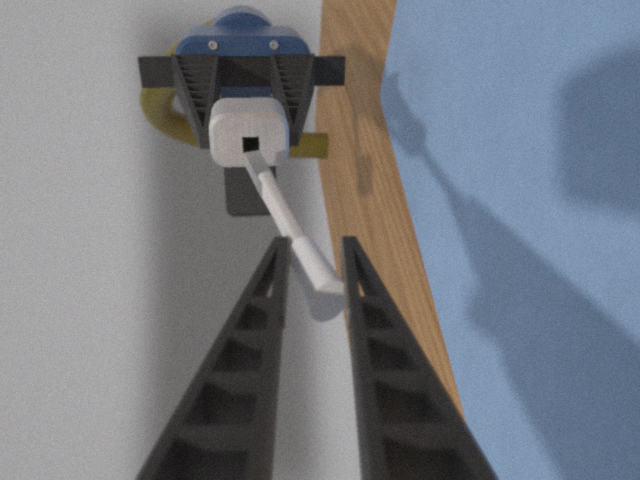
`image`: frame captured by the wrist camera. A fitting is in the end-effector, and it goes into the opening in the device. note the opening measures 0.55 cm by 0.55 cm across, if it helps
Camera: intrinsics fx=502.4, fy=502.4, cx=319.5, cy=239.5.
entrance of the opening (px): [251, 144]
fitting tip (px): [252, 157]
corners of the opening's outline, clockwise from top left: [242, 137], [258, 136], [259, 152], [243, 152]
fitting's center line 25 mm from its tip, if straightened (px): [254, 188]
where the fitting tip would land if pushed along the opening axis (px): [251, 144]
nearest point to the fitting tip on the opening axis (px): [251, 157]

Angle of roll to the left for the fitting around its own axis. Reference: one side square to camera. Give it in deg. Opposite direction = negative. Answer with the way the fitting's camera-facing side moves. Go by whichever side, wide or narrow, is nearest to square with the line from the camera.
-22

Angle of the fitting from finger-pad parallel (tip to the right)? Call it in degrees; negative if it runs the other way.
-21

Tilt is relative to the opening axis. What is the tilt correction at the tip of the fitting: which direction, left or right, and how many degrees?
Right, 14°

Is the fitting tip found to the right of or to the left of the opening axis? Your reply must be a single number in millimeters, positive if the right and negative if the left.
0.0

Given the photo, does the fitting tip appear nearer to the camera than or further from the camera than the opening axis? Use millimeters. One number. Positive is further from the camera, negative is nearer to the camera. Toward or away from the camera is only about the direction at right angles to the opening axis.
-0.1

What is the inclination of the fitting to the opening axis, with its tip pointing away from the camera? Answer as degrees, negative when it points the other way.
-13
